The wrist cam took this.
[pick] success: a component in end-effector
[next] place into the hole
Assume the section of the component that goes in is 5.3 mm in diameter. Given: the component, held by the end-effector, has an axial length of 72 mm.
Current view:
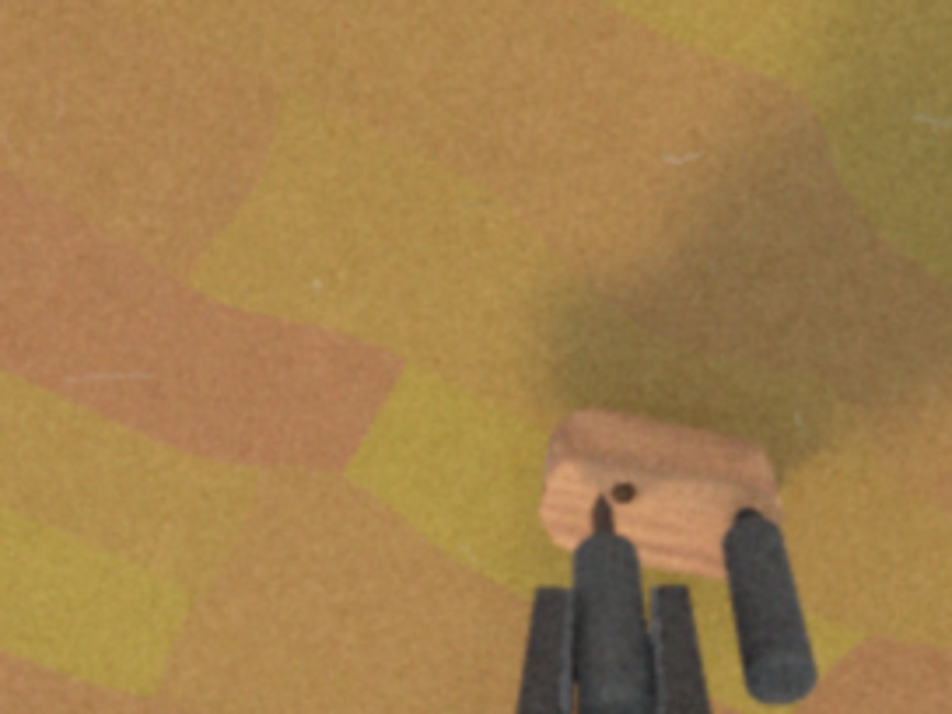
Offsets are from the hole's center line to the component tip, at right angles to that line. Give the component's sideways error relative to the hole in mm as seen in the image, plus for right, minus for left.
-5.0 mm
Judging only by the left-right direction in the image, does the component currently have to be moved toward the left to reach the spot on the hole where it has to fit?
No
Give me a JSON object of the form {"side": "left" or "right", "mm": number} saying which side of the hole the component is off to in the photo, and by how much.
{"side": "left", "mm": 5.0}
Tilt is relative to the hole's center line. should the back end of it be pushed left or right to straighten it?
left
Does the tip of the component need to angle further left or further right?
Further right
